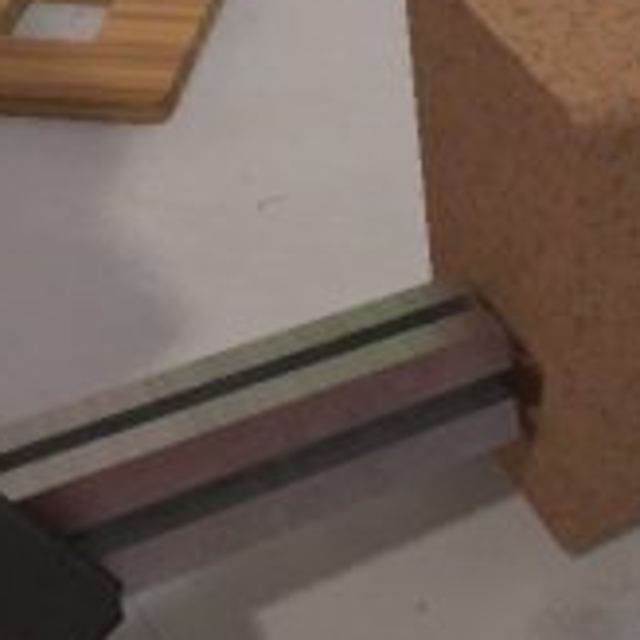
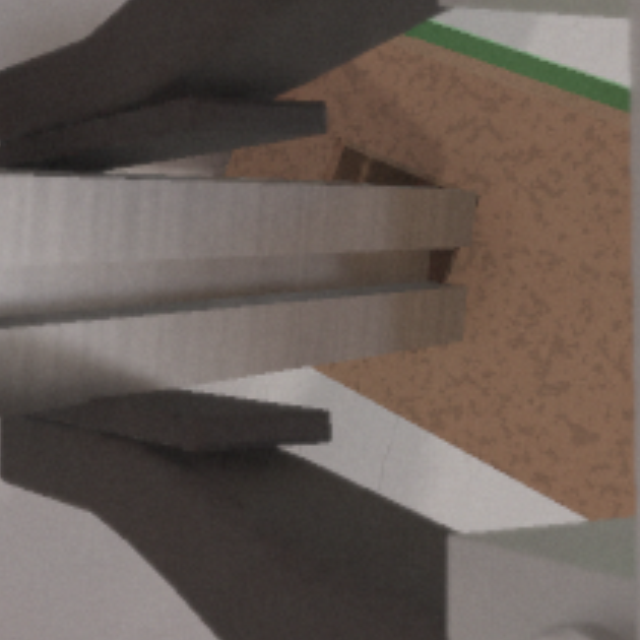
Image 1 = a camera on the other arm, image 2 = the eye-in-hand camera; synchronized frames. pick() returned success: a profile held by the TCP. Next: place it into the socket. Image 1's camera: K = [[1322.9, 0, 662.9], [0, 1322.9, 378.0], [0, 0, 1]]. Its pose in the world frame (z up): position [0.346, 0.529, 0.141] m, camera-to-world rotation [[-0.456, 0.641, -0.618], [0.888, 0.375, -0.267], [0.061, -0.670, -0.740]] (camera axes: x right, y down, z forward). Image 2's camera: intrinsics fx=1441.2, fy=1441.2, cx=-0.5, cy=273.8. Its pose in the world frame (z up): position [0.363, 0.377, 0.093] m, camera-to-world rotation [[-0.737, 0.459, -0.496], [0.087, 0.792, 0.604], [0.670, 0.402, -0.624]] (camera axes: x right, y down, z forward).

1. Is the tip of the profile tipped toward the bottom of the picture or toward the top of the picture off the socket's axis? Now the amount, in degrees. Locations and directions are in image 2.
Up, 1°
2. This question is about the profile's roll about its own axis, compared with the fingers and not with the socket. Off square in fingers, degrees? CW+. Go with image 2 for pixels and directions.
+7°
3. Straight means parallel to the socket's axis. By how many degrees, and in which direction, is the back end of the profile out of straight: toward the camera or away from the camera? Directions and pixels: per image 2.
3°, toward the camera
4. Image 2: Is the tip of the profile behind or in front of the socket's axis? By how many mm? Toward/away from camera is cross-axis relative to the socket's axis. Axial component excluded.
In front, 4 mm
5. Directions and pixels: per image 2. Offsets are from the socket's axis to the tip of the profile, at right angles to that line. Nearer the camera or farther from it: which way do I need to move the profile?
Farther from it.
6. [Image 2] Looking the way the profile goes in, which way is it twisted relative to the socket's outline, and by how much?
Counterclockwise, 18°
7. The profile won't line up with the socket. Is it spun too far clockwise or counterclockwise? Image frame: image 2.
It's spun 18° too far counterclockwise.
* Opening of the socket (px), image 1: (506,373)
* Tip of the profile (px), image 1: (482,356)
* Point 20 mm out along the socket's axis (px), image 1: (352,438)
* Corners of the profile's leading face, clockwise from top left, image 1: (444,276), (504,324), (521,437), (463,384)
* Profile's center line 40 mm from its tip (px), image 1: (137,483)
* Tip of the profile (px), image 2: (398,259)
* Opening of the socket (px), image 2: (376,243)
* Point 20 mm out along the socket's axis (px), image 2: (272,242)
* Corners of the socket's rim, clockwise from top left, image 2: (341,145), (471,200), (413,344), (289,281)
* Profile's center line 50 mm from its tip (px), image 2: (110,274)
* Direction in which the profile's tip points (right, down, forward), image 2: [0.65, -0.03, 0.76]
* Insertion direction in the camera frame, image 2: [0.69, -0.01, 0.73]
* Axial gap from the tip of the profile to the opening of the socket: 3 mm
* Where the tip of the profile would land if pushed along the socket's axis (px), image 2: (412,258)
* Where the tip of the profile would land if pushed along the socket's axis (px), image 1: (505,346)
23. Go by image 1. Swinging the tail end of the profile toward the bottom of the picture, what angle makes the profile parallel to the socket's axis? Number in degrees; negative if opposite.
2
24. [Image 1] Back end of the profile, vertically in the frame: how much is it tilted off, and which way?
2°, up
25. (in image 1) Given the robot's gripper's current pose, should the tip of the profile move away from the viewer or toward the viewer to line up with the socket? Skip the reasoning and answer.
Away
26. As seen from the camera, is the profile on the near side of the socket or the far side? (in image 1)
near
